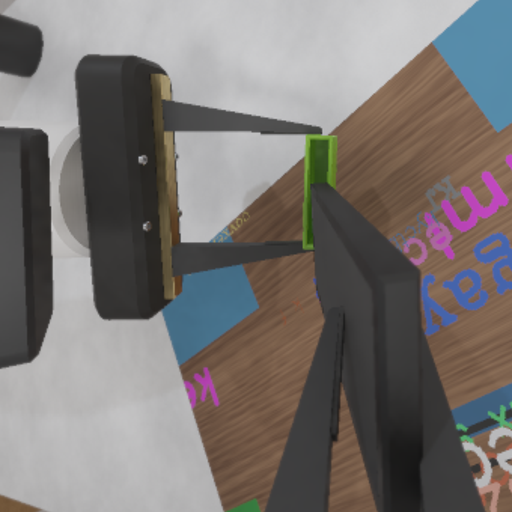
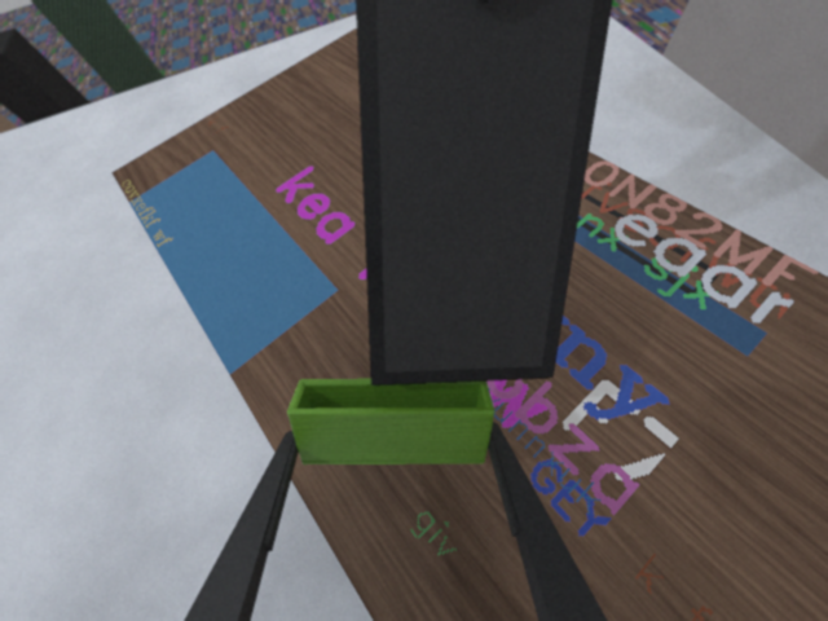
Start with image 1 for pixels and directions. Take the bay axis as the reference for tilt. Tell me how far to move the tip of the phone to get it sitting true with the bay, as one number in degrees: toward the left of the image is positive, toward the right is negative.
-14°

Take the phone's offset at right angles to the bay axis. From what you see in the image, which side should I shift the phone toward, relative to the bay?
The left

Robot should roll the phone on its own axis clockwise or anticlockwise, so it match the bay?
clockwise

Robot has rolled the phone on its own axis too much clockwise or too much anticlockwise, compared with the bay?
anticlockwise

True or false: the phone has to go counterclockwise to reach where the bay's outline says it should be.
False.

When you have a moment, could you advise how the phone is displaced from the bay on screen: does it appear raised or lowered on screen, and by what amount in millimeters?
Lowered, 21 mm
